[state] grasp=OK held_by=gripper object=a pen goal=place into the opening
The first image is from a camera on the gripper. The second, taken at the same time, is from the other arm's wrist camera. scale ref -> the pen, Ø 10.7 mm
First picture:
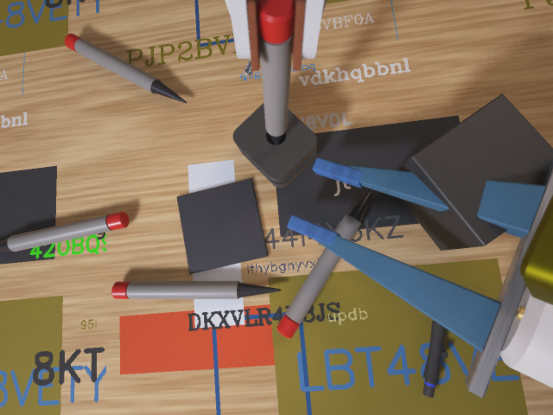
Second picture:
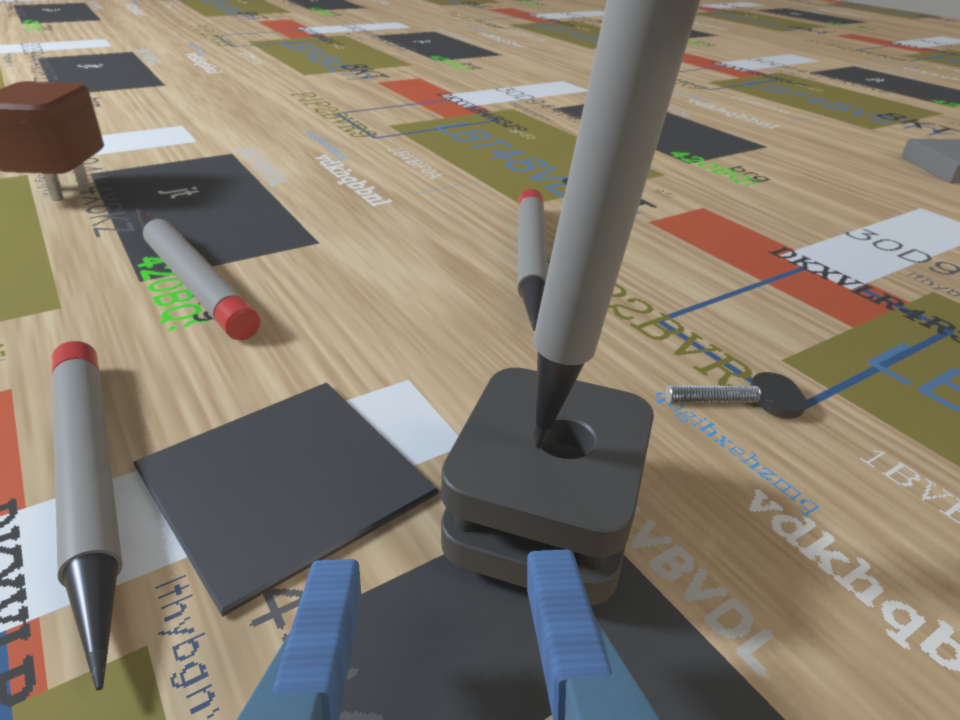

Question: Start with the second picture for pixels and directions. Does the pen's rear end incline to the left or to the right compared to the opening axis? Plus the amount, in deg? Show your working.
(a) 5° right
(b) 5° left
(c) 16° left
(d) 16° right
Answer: Lower end at (538, 446)
50 mm back along its center line: (597, 216)
If it were straight, that would be at (567, 202)
The difference has a component of 31.3 px to the right
At about 6.74 px/mm, that's 31.3 / 6.74 = 4.6 mm
Its rear end leans asin(4.6 / 50) = 5° that way, so its lower end points to the left
So: a
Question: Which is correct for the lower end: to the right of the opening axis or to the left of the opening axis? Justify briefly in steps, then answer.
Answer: Lower end at (538, 446), opening at (565, 437)
Gap along the axis ≈ 0.2 mm
Pushed straight in, it lands at (538, 447)
Its miss has a component of 25.8 px to the left
Scale that way ≈ 5.11 px/mm
Offset = 25.8 / 5.11 = 5.0 mm
So: left
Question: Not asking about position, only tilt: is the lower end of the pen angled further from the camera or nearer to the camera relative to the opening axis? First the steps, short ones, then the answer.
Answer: If it were straight, the pen would be seen about 48° from end-on
It's seen about 44° from end-on
Its rear end leans 48 - 44 = 4° nearer to the camera, so its lower end points further from the camera
So: further
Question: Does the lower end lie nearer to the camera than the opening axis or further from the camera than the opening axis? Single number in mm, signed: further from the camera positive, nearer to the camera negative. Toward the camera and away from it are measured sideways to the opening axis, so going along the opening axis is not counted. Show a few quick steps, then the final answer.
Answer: The second picture: lower end at (538, 446), opening at (565, 437)
The first picture: lower end at (276, 145), opening at (276, 134)
Let g be the gap along the axis, d the offset away from the second picture's camera, and s the offset to the right in the second picture
s ≈ -5.1 mm
In the second picture it looks -2.6 mm out along the axis: 0.75 g + 0.66 d + 0.02 s = -2.6
In the first picture it looks -1.6 mm across the axis (right is positive): -0.59 d + 0.81 s = -1.6
Solving: g = 0.4 mm, d = -4.3 mm
So: -4.3
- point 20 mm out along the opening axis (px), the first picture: (271, 120)
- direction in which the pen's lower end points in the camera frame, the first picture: [0.00, 0.19, 0.98]
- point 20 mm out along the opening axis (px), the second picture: (577, 354)
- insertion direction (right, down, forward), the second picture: [-0.04, 0.82, 0.58]
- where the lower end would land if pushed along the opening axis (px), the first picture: (276, 145)
